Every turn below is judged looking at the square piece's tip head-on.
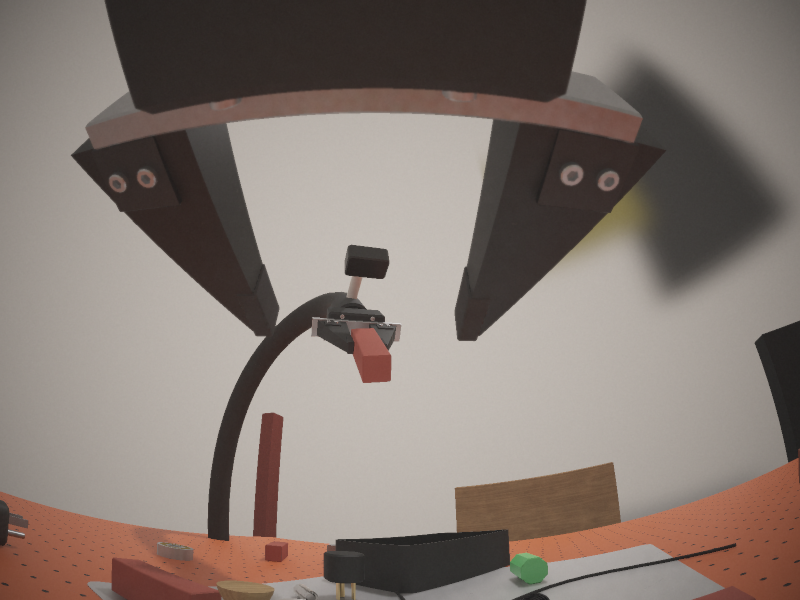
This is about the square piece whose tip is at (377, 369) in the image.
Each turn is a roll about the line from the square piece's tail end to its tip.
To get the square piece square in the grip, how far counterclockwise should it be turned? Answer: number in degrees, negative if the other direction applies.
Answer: -6

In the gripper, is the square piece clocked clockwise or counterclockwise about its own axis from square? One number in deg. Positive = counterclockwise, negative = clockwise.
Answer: 6
